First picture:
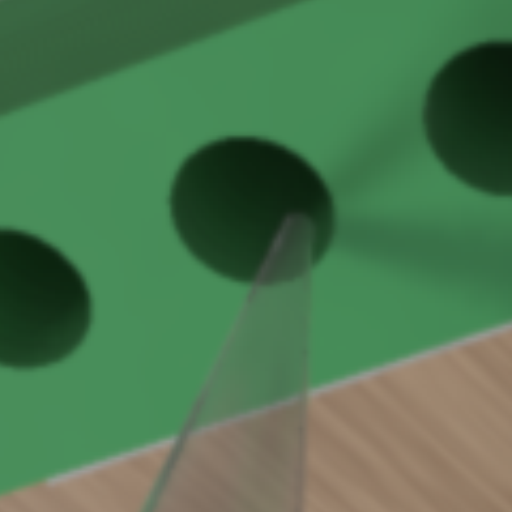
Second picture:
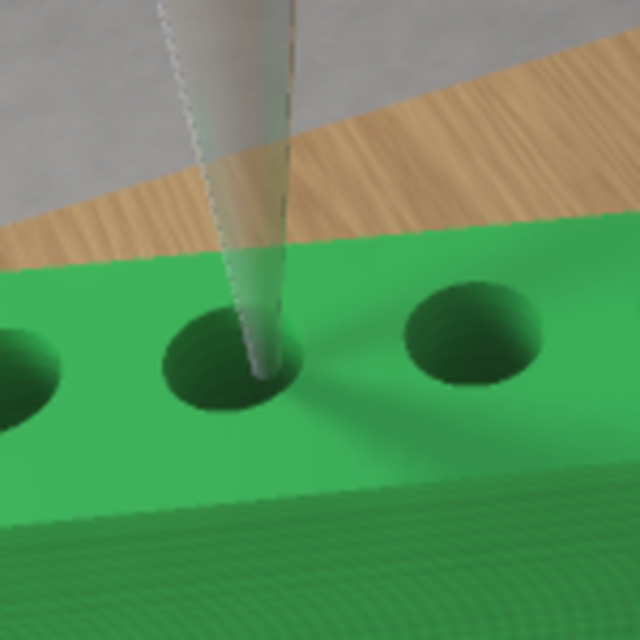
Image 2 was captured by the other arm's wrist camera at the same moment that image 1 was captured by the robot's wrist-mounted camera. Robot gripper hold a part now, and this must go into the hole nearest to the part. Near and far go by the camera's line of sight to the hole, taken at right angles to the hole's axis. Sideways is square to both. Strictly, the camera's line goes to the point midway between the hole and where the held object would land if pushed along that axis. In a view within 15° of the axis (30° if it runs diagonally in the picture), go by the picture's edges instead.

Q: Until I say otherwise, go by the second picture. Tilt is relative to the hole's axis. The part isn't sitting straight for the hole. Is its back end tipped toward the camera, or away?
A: Toward

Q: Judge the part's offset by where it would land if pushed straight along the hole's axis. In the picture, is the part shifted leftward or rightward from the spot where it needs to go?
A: It's shifted rightward.

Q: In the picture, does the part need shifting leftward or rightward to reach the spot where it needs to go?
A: It needs shifting leftward.

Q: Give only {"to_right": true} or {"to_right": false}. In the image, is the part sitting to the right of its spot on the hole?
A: {"to_right": true}

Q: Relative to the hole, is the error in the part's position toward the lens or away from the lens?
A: Toward the lens

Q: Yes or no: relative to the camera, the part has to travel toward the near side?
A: No

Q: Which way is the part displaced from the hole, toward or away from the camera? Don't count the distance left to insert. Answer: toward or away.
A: toward

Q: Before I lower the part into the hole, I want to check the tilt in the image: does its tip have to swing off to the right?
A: Yes
